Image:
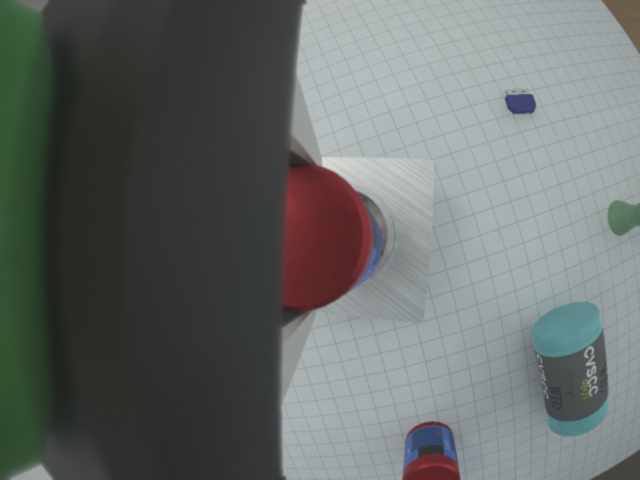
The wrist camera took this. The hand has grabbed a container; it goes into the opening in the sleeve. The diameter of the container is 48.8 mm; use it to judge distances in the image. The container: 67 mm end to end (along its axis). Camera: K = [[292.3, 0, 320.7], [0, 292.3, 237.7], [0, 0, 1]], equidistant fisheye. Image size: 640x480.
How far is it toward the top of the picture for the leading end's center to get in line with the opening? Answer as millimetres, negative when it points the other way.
+5.6

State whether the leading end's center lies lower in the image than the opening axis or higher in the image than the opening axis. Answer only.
lower

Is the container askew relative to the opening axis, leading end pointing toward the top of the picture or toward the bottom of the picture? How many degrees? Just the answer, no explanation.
down, 2°

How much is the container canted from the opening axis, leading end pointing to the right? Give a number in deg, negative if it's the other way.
-1

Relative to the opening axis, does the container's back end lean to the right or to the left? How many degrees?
right, 1°

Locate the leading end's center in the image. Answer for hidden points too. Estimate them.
(337, 244)

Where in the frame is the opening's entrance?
(340, 234)

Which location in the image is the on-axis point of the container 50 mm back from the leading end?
(308, 239)

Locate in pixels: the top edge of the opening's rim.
(340, 188)

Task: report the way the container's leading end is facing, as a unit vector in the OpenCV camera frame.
[0.27, 0.06, 0.96]

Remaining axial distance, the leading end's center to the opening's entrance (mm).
Hard to tell when looking along the axis: roughly 0 to 18 mm. A look from the side would help.

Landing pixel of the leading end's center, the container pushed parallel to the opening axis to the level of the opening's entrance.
(340, 244)
